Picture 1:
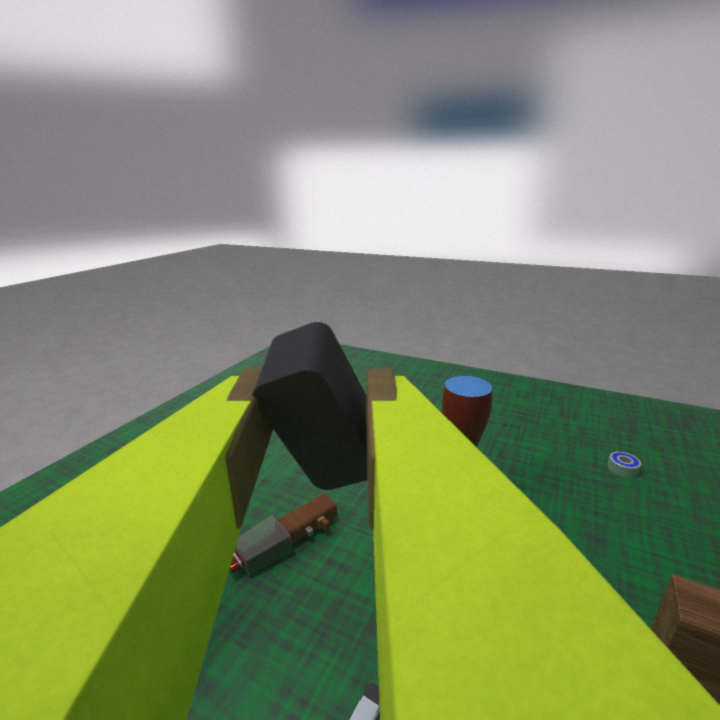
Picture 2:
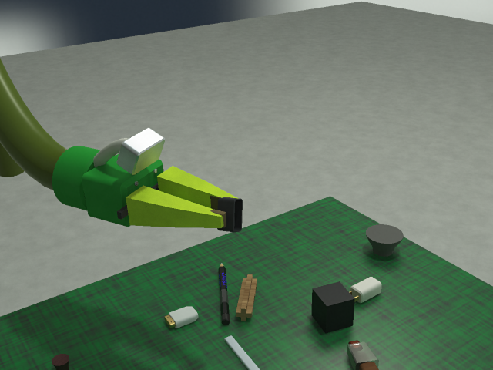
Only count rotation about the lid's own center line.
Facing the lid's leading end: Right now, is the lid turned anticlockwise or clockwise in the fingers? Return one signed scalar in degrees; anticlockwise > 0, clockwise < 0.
-23.1

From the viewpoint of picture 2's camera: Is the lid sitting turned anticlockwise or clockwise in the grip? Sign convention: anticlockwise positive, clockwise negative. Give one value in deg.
-23.1

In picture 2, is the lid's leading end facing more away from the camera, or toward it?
toward
